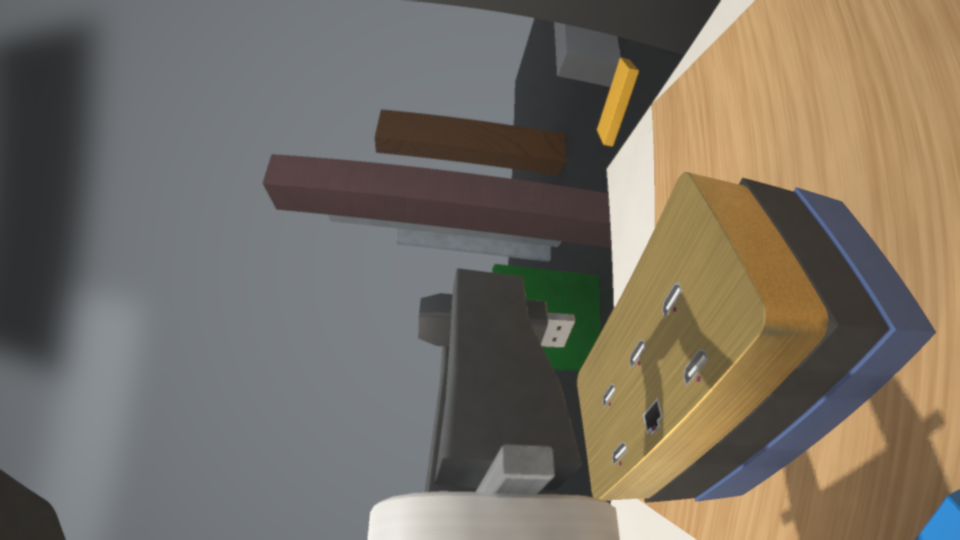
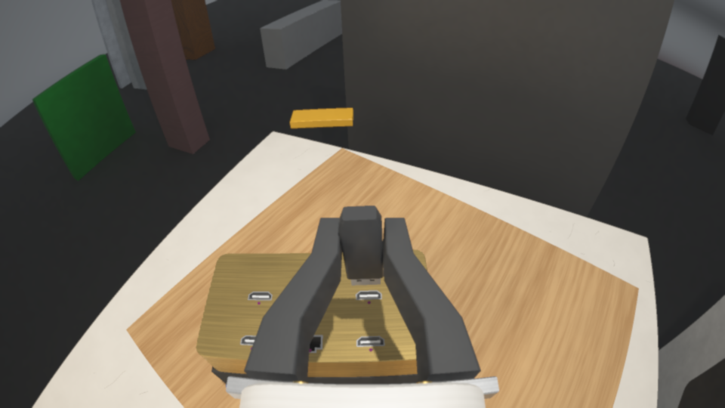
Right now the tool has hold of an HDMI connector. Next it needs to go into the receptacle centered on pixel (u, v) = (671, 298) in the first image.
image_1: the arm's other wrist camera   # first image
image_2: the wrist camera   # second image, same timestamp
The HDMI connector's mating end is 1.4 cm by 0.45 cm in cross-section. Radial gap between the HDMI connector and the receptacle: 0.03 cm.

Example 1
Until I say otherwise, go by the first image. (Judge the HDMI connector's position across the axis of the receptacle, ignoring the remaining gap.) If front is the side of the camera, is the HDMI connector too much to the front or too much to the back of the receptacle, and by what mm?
Too much to the front, 11.0 mm.
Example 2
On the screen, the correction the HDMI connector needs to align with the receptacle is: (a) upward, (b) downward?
(a) upward
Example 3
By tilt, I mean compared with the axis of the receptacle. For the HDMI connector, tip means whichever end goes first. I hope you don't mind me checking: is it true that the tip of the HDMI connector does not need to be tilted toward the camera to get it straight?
Yes
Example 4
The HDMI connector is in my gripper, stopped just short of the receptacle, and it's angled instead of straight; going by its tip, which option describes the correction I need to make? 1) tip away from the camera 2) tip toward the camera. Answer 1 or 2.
1
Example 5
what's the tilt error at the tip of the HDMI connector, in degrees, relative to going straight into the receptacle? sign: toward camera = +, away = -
+2°
